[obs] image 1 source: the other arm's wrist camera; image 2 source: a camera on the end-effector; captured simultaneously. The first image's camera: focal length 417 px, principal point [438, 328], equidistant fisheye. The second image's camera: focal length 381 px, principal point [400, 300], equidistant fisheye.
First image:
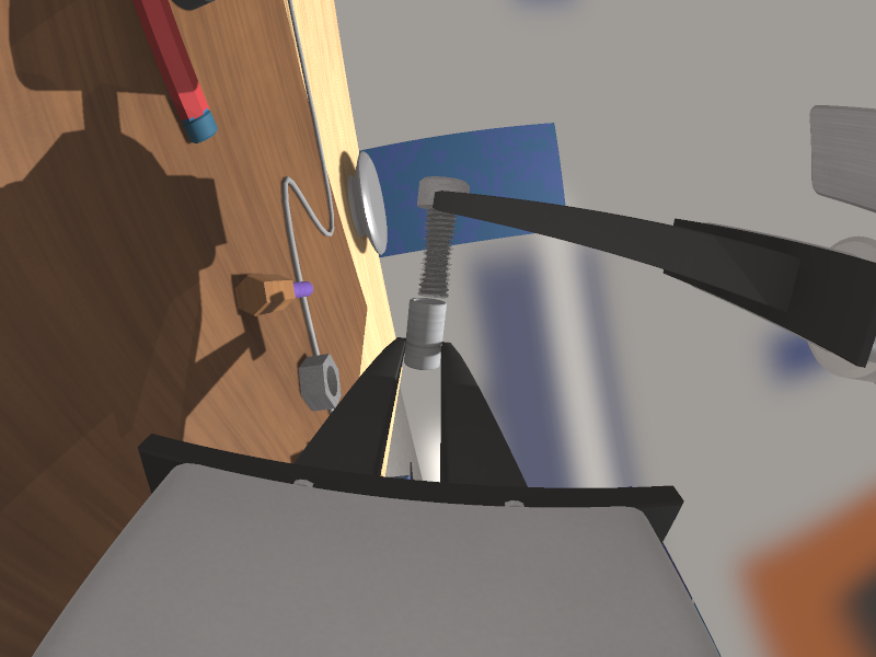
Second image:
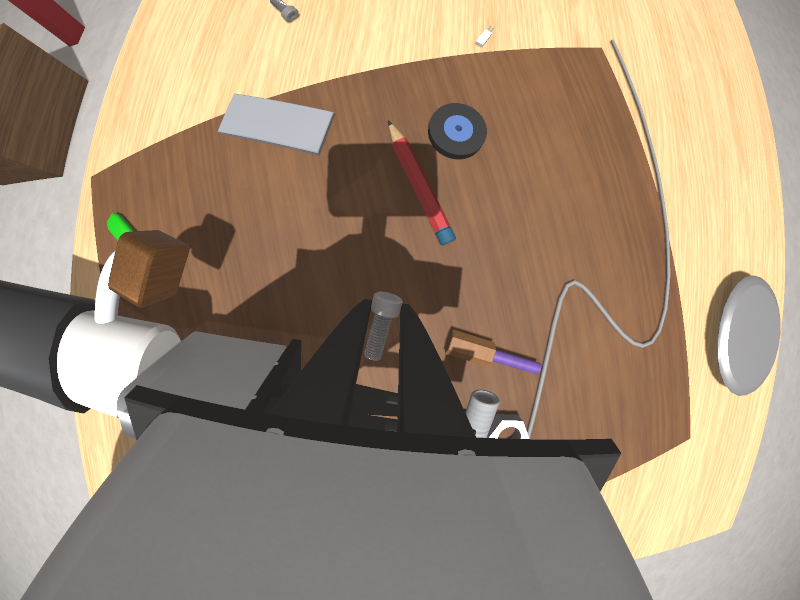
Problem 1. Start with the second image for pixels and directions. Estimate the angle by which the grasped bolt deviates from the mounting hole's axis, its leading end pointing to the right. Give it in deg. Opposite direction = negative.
-4
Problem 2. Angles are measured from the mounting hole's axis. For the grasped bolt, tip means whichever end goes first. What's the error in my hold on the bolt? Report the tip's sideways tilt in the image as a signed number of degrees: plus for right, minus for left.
-4°
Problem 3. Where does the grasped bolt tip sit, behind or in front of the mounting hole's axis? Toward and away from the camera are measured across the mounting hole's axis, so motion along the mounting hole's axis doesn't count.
in front
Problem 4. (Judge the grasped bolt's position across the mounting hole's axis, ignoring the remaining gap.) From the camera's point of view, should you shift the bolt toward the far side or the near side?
The far side
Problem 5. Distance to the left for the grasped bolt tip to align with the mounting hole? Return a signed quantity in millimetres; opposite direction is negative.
-55.2
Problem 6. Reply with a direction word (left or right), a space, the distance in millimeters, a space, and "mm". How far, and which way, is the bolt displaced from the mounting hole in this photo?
left 55.2 mm
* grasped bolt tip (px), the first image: [433, 296]
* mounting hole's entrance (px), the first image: [428, 301]
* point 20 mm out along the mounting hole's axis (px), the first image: [433, 249]
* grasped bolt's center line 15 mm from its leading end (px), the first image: [439, 235]
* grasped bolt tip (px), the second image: [372, 356]
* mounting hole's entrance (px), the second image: [485, 396]
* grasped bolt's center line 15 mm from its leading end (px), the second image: [380, 326]
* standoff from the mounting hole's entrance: 11.5 mm
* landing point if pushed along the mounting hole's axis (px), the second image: [368, 378]
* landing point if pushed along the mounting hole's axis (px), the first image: [428, 340]
